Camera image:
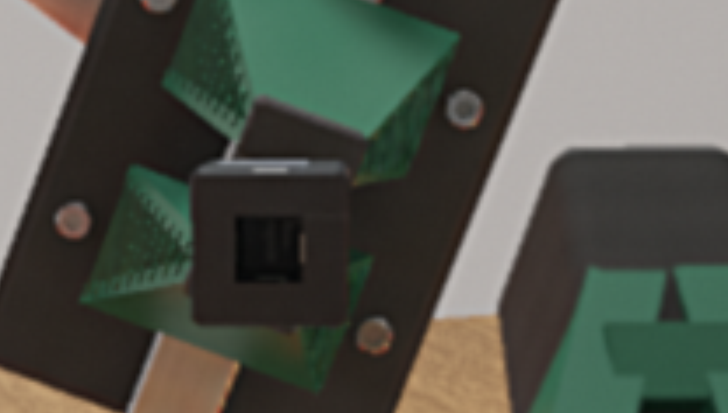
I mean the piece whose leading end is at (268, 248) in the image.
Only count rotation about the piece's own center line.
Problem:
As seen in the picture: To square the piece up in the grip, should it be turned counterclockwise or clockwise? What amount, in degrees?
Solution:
Clockwise, 21°

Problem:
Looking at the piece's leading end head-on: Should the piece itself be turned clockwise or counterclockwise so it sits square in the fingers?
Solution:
Clockwise

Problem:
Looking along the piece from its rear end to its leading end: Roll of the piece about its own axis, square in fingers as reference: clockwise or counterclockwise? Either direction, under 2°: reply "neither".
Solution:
Clockwise
